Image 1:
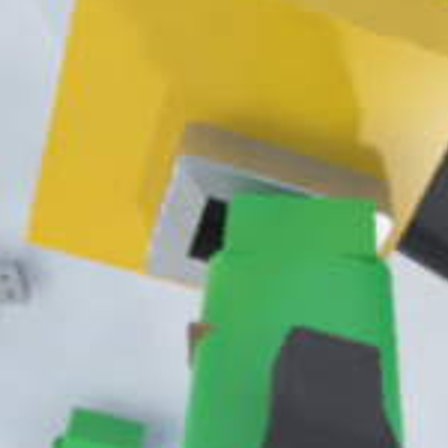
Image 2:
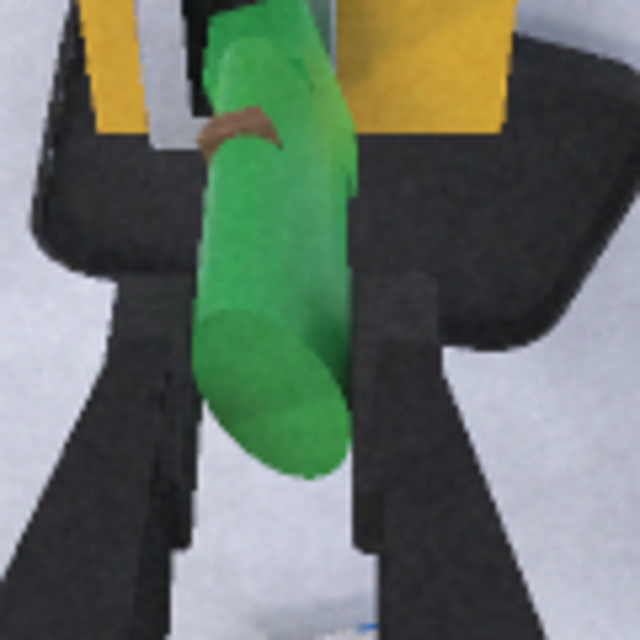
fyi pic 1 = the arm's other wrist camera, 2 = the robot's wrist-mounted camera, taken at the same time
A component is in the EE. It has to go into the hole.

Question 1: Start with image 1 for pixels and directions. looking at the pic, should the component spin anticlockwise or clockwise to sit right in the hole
clockwise

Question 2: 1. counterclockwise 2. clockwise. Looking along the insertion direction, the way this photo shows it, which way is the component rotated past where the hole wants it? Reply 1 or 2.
1

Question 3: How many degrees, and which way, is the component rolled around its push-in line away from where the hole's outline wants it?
17° counterclockwise.

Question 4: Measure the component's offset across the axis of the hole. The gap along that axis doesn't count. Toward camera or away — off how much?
5.3 mm toward the camera.

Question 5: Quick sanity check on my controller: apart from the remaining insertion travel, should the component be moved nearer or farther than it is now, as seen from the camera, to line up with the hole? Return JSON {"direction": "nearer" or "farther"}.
{"direction": "farther"}

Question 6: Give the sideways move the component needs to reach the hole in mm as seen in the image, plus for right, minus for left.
-5.9 mm

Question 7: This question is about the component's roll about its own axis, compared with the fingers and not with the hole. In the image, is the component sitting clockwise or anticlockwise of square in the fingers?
anticlockwise

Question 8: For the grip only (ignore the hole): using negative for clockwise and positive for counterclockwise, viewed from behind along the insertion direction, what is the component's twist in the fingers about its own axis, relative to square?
17°

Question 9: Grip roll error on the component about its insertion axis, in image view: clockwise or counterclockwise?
counterclockwise
